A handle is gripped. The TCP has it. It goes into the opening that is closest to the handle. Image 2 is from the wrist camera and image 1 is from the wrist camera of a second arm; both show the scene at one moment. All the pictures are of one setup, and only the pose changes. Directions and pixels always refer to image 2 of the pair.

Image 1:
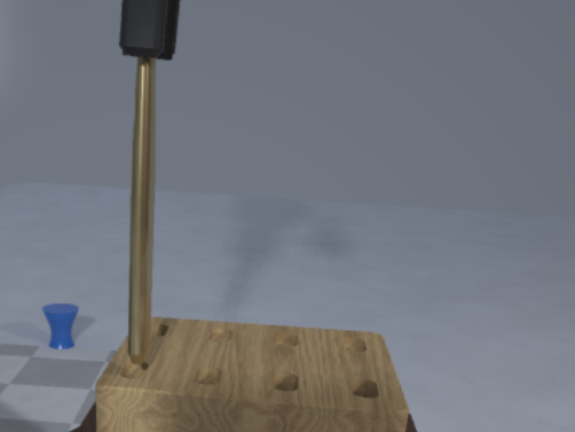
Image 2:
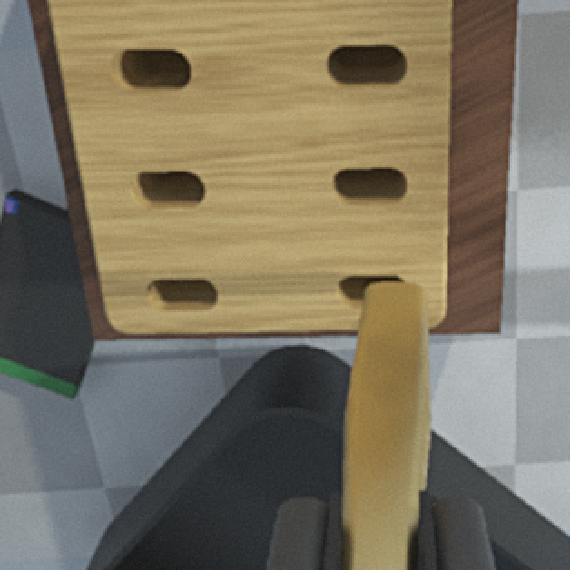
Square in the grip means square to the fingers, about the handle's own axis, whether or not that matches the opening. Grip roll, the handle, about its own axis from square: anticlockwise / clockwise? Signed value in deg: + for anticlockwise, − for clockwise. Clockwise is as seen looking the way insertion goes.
0
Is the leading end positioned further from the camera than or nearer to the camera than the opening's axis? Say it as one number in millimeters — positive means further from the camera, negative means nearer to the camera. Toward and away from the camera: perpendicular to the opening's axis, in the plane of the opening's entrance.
-2.4
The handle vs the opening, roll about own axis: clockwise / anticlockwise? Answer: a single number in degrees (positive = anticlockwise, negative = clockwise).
-1
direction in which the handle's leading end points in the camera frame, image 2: [0.03, -0.46, 0.89]

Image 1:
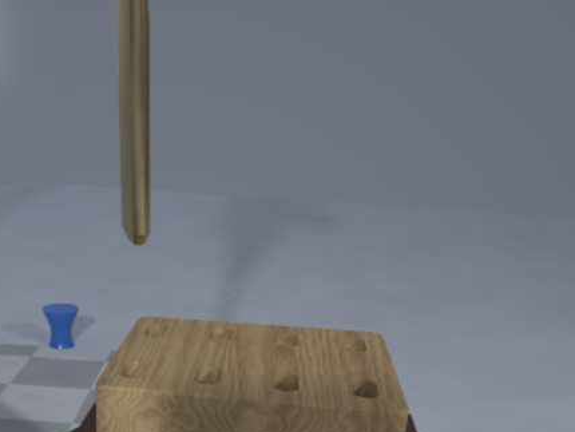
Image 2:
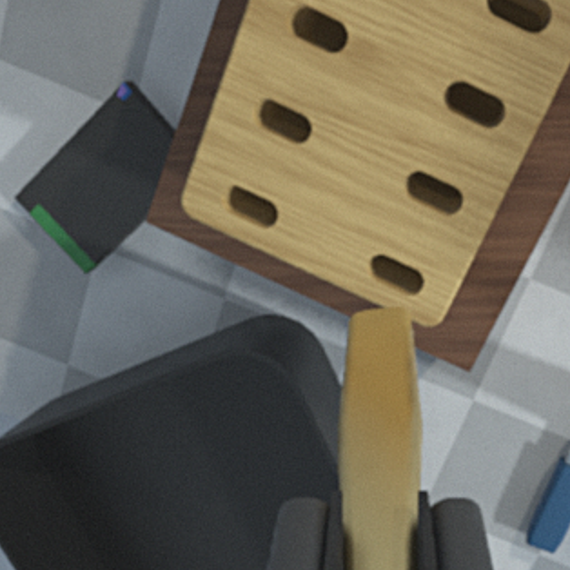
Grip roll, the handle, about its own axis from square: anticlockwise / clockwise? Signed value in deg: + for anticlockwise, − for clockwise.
9
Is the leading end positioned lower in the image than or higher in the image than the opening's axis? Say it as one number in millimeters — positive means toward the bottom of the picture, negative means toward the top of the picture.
0.2
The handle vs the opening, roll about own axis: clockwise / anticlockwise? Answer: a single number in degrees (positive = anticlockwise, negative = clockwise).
33
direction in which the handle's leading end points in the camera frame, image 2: [-0.01, -0.39, 0.92]
